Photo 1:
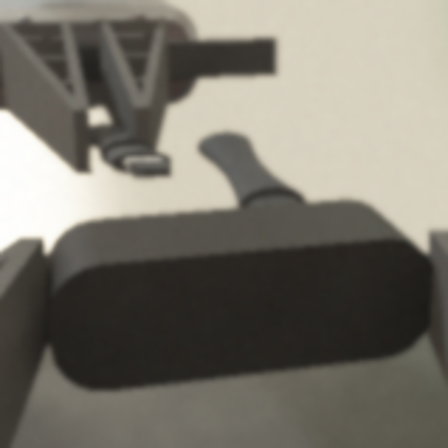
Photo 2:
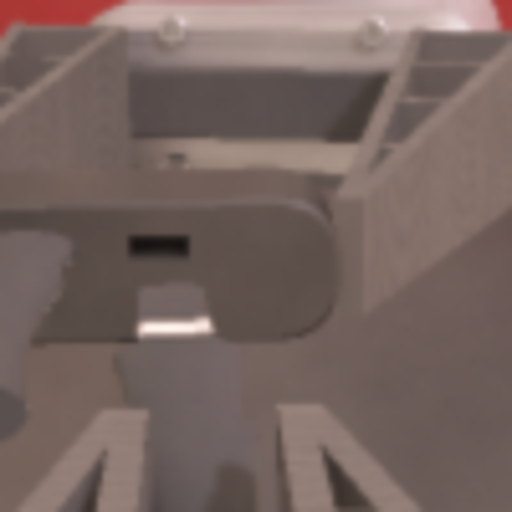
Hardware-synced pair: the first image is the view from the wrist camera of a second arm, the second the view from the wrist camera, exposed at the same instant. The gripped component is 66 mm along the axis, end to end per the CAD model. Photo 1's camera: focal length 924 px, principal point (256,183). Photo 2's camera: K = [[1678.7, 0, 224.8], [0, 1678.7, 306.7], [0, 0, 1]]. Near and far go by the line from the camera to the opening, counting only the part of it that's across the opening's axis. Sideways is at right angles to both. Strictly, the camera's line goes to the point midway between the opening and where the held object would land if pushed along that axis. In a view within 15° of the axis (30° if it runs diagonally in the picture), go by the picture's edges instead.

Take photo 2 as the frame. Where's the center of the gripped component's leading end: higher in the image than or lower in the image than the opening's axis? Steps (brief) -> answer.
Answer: Leading end at (169,292), opening at (158,247)
Gap along the axis ≈ 27.2 mm
Pushed straight in, it lands at (173,223)
Its miss has a component of 24.1 px up in the image
Scale that way ≈ 9.08 px/mm
Offset = 24.1 / 9.08 = 2.7 mm
Answer: higher

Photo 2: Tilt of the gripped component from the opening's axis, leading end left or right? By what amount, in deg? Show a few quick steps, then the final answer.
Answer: Leading end at (169,292)
30 mm back along its center line: (191,450)
If it were straight, that would be at (162,402)
The difference has a component of 28.7 px right
At about 13.41 px/mm, that's 28.7 / 13.41 = 2.1 mm
Its back end leans asin(2.1 / 30) = 4° that way, so its leading end points left
Answer: left, 4°

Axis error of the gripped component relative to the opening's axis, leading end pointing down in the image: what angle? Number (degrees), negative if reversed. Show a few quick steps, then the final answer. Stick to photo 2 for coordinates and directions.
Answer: Leading end at (169,292)
30 mm back along its center line: (191,450)
If it were straight, that would be at (162,402)
The difference has a component of 49.7 px down in the image
At about 12.6 px/mm, that's 49.7 / 12.6 = 3.9 mm
Its back end leans asin(3.9 / 30) = 7° that way, so its leading end points up in the image
Answer: -7
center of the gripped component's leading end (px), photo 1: (156,173)
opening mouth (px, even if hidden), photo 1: (195,245)
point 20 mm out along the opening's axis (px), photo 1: (173,201)
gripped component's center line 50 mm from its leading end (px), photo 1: (111,142)
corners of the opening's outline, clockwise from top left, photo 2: (128,236), (188,235), (188,258), (128,259)
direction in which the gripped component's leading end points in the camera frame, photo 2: [-0.09, -0.40, 0.91]
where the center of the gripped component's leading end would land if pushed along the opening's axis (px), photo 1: (182,227)
